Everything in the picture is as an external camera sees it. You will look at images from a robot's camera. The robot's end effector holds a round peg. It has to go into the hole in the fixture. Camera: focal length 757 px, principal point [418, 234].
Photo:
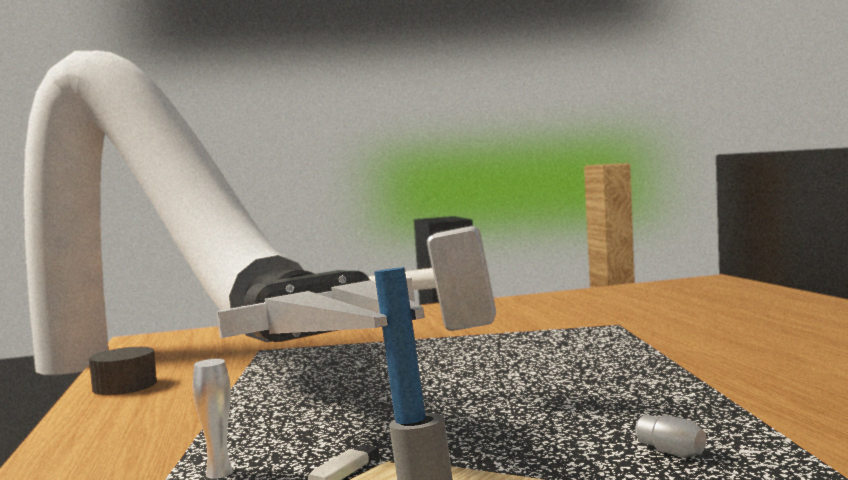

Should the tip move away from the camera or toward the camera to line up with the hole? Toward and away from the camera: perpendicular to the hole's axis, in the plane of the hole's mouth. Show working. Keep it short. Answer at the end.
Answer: Tip at [410, 419], hole at [416, 420]
Gap along the axis ≈ 0.1 mm
Pushed straight in, it lands at [410, 419]
Its miss has a component of 2.2 px away from the camera
Scale that way ≈ 0.56 px/mm
Offset = 2.2 / 0.56 = 3.9 mm
Answer: toward
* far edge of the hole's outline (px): [415, 416]
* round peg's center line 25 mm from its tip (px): [403, 367]
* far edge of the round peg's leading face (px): [410, 415]
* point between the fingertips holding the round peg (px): [401, 317]
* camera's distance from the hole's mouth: 36.7 cm
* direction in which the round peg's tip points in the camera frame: [0.14, 0.99, 0.02]
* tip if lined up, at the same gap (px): [416, 420]
